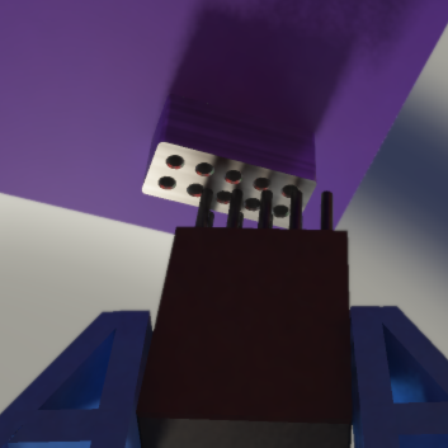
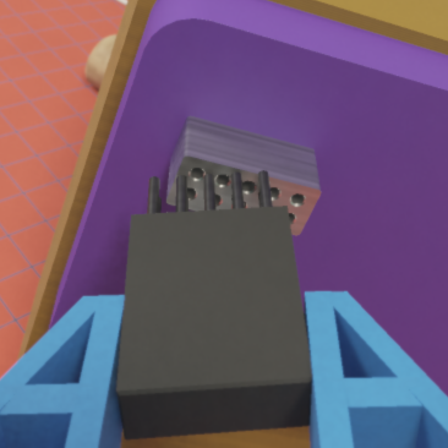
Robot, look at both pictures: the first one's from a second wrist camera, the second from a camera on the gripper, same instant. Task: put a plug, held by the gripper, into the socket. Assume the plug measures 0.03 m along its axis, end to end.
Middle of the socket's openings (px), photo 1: (229, 187)
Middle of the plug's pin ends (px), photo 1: (267, 205)
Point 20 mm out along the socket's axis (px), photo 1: (217, 336)
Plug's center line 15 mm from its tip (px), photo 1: (257, 307)
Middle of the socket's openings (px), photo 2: (243, 197)
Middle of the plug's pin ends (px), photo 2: (209, 187)
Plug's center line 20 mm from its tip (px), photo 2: (213, 320)
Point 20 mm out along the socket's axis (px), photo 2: (246, 323)
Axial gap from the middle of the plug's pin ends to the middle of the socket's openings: 1 mm
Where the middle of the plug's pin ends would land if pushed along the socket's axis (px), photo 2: (209, 184)
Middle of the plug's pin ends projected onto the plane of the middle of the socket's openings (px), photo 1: (267, 201)

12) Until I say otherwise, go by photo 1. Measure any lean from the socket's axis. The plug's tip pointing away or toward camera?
away

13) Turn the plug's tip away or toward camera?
toward

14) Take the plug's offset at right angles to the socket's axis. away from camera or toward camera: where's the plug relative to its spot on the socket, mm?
away from camera, 2 mm

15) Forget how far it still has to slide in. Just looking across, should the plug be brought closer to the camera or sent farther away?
closer

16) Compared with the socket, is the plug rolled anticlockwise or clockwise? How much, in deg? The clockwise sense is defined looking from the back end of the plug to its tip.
20.1° anticlockwise

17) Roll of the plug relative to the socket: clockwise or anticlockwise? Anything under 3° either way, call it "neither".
Anticlockwise

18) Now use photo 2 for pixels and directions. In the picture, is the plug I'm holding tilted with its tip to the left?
Yes

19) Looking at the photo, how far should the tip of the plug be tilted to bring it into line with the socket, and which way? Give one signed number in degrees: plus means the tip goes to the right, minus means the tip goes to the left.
2.5°
